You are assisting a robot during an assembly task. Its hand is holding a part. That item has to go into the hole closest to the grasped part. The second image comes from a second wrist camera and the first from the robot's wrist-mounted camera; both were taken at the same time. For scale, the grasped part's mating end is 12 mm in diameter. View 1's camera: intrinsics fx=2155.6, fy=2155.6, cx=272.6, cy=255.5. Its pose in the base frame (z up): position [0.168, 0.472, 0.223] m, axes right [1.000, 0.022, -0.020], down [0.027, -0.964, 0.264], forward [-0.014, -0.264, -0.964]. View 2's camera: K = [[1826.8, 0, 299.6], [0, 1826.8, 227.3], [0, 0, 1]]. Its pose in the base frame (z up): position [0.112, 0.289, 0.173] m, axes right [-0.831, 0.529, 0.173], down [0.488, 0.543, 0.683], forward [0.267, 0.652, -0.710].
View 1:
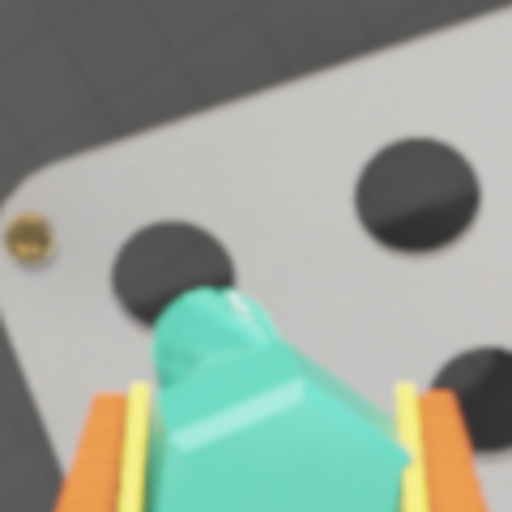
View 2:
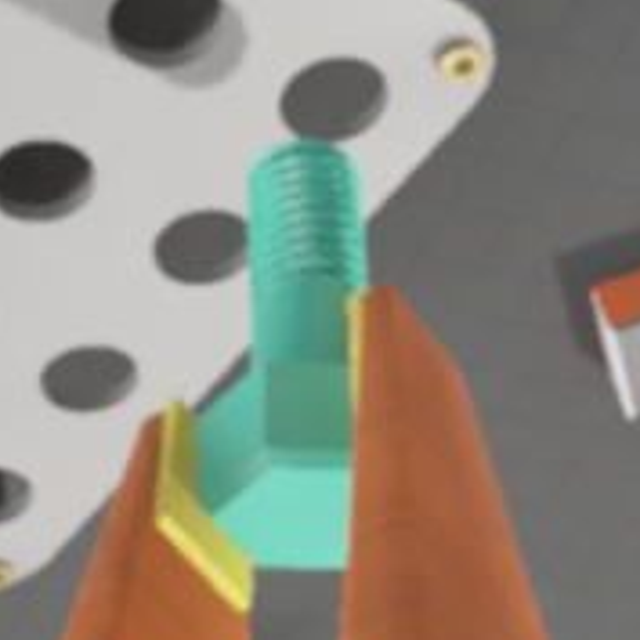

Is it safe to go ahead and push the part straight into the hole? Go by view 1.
Not yet. Tilt the part's tail end 9.8° left, pivoting on its tip. Move the part 0.005 m left and 0.002 m toward the camera. Then slide it straight in.
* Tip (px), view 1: [213, 348]
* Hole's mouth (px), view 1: [173, 281]
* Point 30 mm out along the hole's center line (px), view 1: [150, 379]
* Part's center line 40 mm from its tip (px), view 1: [280, 510]
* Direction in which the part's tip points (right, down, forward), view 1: [-0.15, -0.26, 0.95]
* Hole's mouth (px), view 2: [334, 100]
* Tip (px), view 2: [304, 175]
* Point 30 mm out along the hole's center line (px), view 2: [391, 295]
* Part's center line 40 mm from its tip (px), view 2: [316, 502]
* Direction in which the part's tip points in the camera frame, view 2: [-0.03, -0.76, 0.65]
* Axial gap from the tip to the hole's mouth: 0.011 m
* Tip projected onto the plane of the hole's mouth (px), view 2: [285, 105]
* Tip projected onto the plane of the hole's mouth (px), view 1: [218, 312]
